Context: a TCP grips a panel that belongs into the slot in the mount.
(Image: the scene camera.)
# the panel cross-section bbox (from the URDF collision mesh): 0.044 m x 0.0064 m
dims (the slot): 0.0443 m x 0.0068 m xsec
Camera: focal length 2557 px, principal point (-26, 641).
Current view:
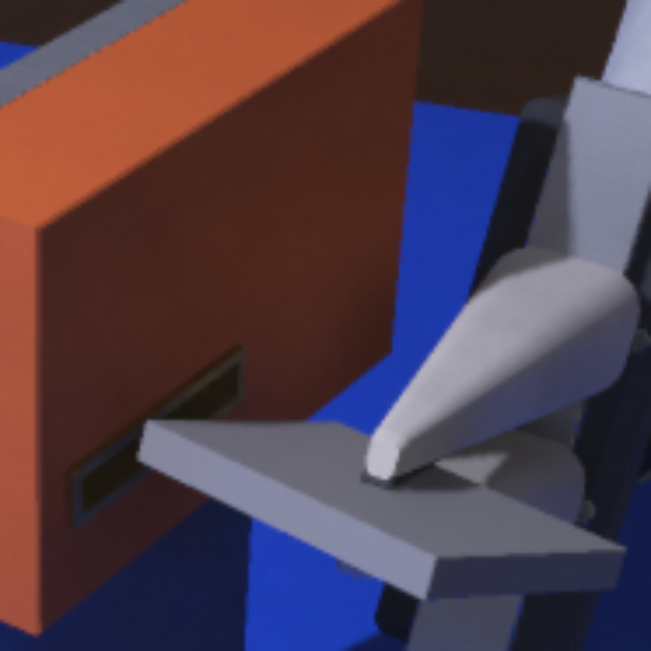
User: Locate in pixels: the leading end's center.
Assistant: (240, 440)
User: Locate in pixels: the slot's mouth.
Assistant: (162, 436)
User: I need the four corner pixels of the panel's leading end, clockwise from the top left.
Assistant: (145, 419), (337, 421), (327, 458), (136, 459)
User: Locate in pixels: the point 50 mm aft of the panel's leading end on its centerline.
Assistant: (474, 548)
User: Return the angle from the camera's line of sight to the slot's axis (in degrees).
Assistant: 62°
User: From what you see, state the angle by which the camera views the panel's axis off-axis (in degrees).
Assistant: 49°
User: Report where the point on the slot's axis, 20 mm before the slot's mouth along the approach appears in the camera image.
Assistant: (268, 476)
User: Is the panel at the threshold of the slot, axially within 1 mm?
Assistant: no
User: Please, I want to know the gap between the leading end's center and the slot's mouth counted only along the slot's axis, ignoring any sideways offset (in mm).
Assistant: 11.0 mm
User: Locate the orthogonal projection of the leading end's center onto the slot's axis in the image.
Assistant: (220, 458)
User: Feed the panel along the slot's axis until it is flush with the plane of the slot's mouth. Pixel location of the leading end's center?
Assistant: (183, 418)
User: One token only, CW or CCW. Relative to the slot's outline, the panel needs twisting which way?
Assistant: CCW
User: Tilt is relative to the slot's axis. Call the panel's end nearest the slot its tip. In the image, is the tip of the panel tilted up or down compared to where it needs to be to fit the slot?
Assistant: up
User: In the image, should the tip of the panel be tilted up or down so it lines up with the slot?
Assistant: down
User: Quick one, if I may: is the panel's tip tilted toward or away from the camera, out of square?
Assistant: Away
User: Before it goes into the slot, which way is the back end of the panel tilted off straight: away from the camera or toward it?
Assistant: The back end is tilted 15° toward the camera.
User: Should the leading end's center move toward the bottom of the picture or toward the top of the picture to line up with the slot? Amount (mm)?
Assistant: down, 3.8 mm
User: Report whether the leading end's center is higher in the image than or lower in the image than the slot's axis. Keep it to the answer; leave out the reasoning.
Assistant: higher
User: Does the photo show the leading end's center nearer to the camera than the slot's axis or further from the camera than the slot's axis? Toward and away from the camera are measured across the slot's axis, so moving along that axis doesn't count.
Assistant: further
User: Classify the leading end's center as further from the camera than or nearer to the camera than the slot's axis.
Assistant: further
